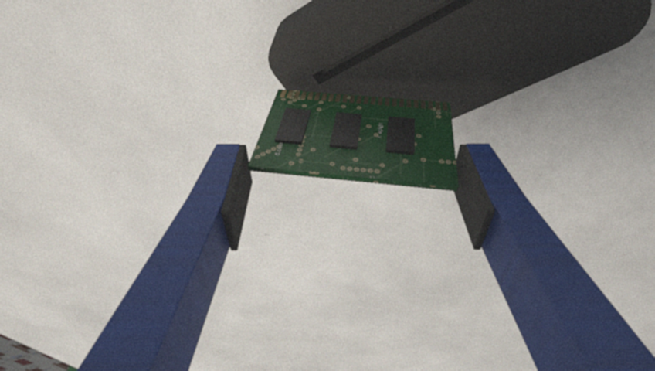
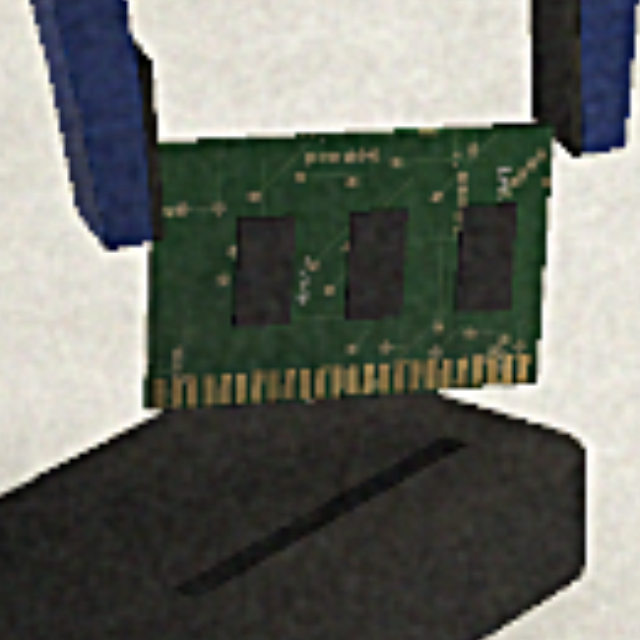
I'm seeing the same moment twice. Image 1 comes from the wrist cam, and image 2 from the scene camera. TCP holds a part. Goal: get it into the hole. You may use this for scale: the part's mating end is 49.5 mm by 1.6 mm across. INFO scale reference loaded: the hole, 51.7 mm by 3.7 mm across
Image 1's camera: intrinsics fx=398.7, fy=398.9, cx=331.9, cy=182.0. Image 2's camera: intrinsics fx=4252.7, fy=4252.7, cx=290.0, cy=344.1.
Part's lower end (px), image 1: x=362, y=97
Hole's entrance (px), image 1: x=392, y=37
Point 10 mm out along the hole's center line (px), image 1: x=395, y=54
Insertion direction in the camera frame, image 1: [0.05, -0.69, 0.72]
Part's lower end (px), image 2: x=342, y=396
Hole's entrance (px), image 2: x=324, y=514
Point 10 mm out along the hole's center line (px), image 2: x=324, y=436
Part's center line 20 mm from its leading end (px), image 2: x=351, y=235
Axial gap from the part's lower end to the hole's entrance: 7.7 mm
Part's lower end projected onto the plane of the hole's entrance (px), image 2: x=343, y=455
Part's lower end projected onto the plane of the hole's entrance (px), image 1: x=362, y=83

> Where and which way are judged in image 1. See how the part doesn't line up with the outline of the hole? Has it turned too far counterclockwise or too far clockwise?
clockwise

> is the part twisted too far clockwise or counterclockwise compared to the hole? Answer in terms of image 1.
clockwise

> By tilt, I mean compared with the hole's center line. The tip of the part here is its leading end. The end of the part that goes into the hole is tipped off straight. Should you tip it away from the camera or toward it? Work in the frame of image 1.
away

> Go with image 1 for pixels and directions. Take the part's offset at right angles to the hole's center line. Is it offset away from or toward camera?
Away

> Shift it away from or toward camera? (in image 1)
Toward

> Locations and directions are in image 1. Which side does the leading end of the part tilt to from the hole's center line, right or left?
Right

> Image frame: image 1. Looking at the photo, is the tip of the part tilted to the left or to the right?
To the right.

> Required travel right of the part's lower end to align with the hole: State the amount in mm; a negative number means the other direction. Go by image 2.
-2.3

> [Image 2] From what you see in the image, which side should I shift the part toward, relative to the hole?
The left

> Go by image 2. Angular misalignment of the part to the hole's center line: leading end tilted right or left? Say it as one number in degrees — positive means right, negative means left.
-3

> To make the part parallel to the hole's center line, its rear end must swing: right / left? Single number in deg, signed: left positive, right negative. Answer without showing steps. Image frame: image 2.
3

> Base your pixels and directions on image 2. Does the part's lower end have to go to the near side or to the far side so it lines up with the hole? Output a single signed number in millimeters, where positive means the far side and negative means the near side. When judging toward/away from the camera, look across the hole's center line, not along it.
-16.3

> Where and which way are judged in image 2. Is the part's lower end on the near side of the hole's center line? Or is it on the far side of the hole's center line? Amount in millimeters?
16.3 mm to the far side
